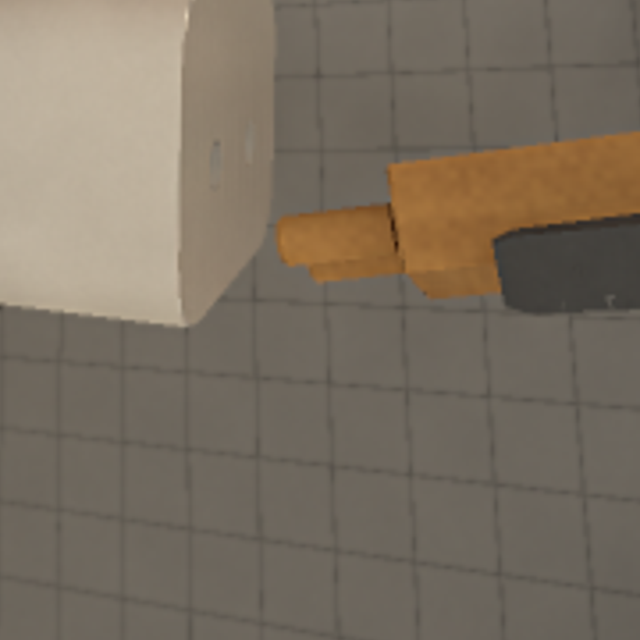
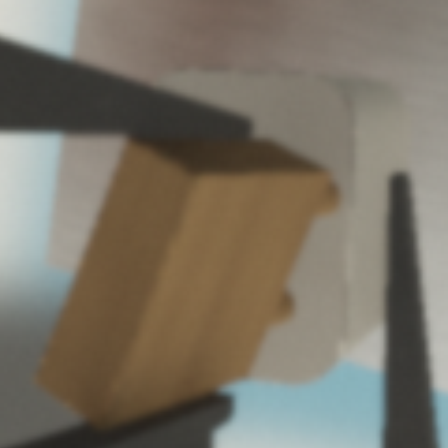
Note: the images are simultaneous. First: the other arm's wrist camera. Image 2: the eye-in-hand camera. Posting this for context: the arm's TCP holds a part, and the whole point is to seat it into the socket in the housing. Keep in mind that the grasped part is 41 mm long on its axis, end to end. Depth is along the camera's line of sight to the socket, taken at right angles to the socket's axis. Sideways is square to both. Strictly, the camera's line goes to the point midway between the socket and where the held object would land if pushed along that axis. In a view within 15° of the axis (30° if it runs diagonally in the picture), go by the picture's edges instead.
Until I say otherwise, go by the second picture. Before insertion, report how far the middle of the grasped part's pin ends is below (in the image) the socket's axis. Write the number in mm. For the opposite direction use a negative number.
5.1
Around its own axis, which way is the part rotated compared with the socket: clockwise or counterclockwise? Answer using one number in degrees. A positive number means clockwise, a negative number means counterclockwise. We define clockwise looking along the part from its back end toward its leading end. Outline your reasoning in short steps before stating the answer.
Across its leading end, its midline runs from (275, 320) to (333, 181)
Matched to the socket, that would run from (299, 329) to (309, 173)
So it's rolled about 21° clockwise
Final answer: 21
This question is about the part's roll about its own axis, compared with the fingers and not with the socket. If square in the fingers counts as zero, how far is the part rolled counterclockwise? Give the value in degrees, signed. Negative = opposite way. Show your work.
Across its leading end, its midline runs from (275, 320) to (333, 181)
Square in the fingers, that would run from (299, 329) to (309, 173)
So it's rolled about 21° clockwise
Final answer: -21
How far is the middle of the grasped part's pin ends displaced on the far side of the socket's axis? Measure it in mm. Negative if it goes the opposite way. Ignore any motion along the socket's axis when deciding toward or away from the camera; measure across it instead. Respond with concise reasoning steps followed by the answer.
The second picture: leading end at (304, 251), socket at (253, 231)
The first picture: leading end at (295, 251), socket at (233, 153)
Let g be the gap along the axis, d the offset away from the second picture's camera, and s the offset downward in the second picture
s ≈ 5.1 mm
In the second picture it looks -5.5 mm out along the axis: 0.35 g + 0.94 d - 0.04 s = -5.5
In the first picture it looks 7.0 mm out along the axis: 0.98 g - 0.13 d - 0.18 s = 7.0
Solving: g = 7.0 mm, d = -8.2 mm
Final answer: -8.2
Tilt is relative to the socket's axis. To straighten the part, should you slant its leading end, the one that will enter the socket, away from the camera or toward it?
away
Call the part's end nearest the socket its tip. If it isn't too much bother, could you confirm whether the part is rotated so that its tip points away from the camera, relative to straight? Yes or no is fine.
No
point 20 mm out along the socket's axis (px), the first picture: (424, 167)
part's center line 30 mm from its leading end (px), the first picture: (597, 217)
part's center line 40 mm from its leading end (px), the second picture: (118, 282)
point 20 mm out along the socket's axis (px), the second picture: (200, 250)
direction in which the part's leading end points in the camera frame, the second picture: [0.44, 0.04, 0.90]
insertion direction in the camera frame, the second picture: [0.26, -0.01, 0.97]
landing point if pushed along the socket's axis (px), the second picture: (318, 244)
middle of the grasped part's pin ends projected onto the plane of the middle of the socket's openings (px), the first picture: (229, 245)
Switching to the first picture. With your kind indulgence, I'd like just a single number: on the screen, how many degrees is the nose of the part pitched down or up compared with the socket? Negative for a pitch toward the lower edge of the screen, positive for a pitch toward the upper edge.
-12°
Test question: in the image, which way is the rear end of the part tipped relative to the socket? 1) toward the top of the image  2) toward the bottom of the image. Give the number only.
1
